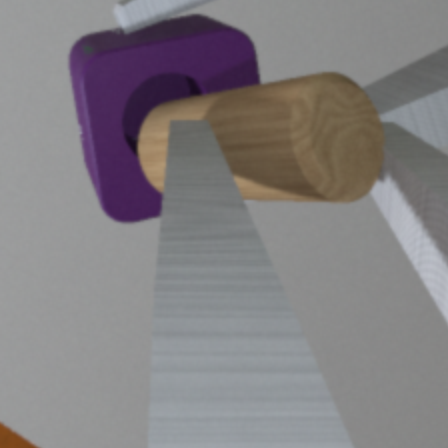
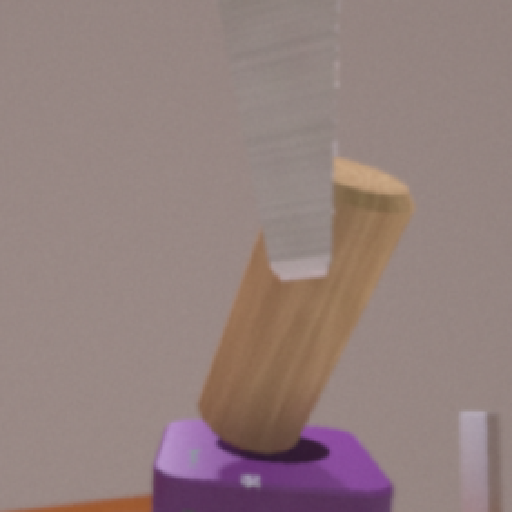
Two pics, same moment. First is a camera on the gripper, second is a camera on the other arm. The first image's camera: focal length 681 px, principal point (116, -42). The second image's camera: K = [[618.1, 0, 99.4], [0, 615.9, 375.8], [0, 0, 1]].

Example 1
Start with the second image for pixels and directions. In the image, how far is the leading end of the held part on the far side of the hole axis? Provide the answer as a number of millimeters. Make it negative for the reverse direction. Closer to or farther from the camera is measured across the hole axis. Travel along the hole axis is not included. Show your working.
The second image: tip at (245, 424), hole at (271, 446)
The first image: tip at (173, 148), hole at (169, 120)
Let g be the gap along the axis, d the offset away from the second image's camera, and s the offset to the right in the second image
s ≈ -5.3 mm
In the second image it looks 3.8 mm out along the axis: 0.96 g + 0.28 d + 0.01 s = 3.8
In the first image it looks -3.5 mm across the axis (right is positive): -0.8 d + 0.6 s = -3.5
Solving: g = 3.9 mm, d = 0.4 mm
Answer: 0.4

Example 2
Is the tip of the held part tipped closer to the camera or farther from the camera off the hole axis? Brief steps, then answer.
If it were straight, the held part would be seen about 76° from end-on
It's seen about 55° from end-on
Its back end leans 76 - 55 = 21° closer to the camera, so its tip points farther from the camera
Answer: farther
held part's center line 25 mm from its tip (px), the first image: (246, 142)
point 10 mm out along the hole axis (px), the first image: (181, 133)
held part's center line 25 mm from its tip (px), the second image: (291, 316)
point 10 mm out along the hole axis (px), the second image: (274, 396)
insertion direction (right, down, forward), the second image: [-0.01, 0.98, 0.18]
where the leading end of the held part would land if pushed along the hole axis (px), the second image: (244, 443)
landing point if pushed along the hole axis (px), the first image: (169, 143)
